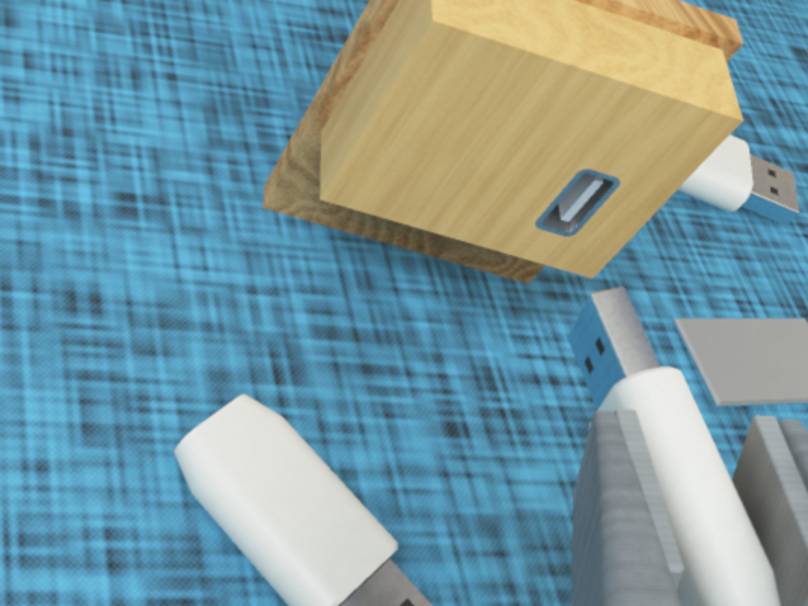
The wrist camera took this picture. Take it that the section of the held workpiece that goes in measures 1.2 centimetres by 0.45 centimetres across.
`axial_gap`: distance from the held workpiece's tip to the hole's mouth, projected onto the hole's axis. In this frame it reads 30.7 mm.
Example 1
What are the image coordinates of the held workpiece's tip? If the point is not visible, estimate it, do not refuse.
(594, 311)
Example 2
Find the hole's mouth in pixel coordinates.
(576, 203)
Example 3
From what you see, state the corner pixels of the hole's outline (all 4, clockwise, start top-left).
(584, 172), (615, 181), (569, 233), (539, 224)
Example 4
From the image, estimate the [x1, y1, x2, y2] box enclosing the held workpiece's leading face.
[566, 285, 624, 336]
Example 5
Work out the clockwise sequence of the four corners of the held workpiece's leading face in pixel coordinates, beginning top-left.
(589, 292), (624, 285), (598, 330), (566, 336)
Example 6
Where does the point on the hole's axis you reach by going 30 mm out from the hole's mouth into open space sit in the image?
(603, 371)
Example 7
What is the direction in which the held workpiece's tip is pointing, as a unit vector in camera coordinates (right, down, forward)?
[-0.21, -0.82, 0.53]
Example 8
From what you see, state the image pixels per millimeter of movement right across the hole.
7.0
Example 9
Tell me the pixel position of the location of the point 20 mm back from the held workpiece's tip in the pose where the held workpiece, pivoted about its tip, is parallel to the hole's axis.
(616, 451)
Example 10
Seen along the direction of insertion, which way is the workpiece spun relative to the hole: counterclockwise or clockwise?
It's spun counterclockwise.
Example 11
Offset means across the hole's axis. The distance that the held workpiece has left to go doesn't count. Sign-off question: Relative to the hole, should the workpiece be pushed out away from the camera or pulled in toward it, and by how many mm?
Out away from the camera, 14 mm
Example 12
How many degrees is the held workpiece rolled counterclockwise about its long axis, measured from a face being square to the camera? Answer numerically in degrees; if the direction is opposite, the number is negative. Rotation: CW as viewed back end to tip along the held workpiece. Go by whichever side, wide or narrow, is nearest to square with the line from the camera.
-24
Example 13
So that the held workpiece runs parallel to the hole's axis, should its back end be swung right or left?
left
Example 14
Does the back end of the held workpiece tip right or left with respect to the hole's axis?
right
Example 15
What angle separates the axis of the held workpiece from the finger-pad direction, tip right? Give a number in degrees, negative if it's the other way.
-16
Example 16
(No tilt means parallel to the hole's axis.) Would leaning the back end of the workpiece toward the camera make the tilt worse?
No
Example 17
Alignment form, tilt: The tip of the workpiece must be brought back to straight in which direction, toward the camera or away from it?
The tip must be brought back 14° away from the camera.
